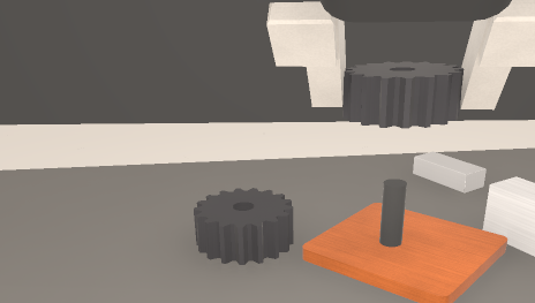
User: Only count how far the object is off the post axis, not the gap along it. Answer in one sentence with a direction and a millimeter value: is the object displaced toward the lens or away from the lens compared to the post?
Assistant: It is displaced 5.4 mm away from the lens.

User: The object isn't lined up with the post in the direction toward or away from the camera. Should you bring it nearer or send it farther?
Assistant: Nearer

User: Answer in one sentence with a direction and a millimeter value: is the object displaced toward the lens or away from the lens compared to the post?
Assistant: It is displaced 5.4 mm away from the lens.

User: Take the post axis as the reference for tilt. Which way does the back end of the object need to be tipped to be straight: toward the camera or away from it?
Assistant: The back end needs to be tipped toward the camera.

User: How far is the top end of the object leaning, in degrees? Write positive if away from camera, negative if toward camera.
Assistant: +3°
